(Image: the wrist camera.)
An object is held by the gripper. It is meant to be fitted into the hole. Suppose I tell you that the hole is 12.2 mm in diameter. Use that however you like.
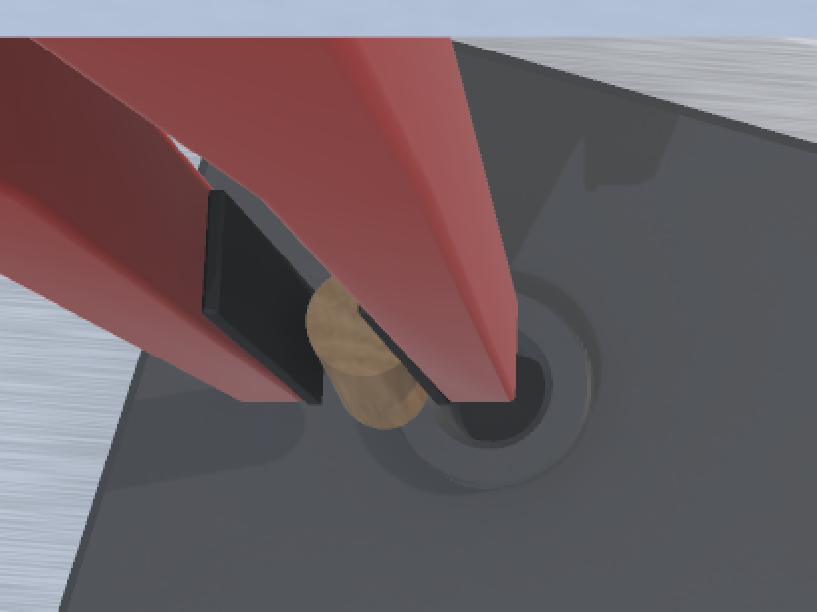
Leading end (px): (383, 385)
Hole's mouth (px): (489, 385)
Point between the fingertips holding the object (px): (382, 354)

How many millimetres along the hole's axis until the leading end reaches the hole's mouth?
Unclear when looking along the axis: roughly 0 to 14 mm. A look from the side would help.
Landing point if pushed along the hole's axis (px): (400, 396)
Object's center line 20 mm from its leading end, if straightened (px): (331, 350)

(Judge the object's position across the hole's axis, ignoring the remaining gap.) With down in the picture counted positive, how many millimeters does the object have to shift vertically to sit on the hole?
-1.2 mm

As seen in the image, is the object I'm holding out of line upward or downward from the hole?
downward

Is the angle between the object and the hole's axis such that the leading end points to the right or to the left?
Left

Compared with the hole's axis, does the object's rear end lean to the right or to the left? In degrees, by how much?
Right, 11°

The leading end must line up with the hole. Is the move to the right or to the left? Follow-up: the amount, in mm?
Right, 9.9 mm

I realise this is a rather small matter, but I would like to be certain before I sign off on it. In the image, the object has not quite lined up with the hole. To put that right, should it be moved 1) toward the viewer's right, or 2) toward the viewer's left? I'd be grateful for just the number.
1
